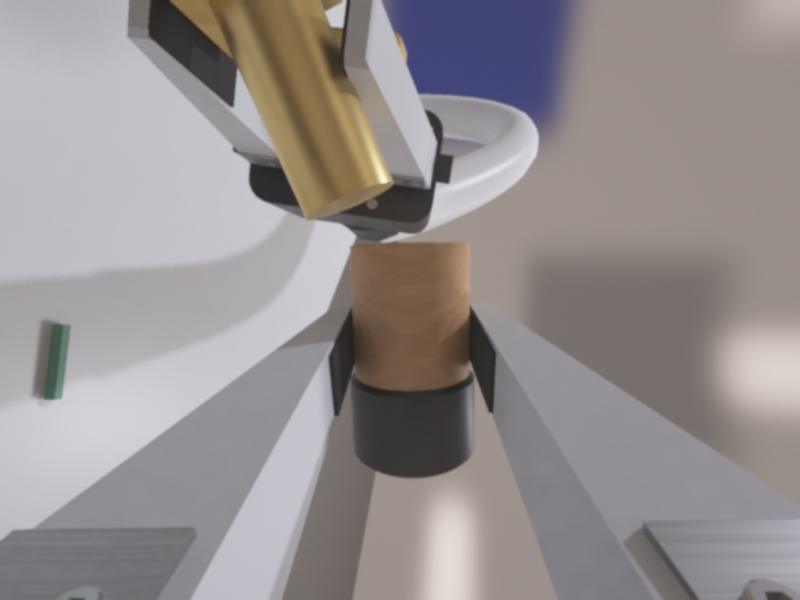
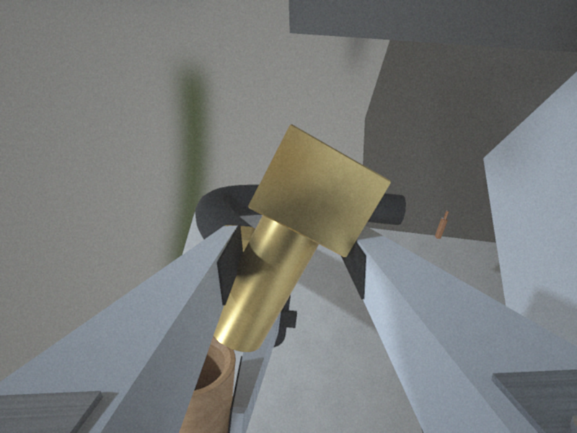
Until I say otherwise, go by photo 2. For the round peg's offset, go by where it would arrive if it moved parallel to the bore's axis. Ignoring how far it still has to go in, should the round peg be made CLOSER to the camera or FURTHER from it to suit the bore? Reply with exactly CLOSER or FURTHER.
CLOSER
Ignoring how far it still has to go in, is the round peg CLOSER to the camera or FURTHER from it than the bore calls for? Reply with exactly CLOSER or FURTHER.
FURTHER
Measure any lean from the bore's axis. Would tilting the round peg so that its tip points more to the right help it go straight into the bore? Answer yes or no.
yes
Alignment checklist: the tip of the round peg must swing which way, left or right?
right
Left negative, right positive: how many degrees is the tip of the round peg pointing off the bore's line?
-21.3°
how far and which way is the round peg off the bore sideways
16 mm right
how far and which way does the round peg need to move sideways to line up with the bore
16 mm left
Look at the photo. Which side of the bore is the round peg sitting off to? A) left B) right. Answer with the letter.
B
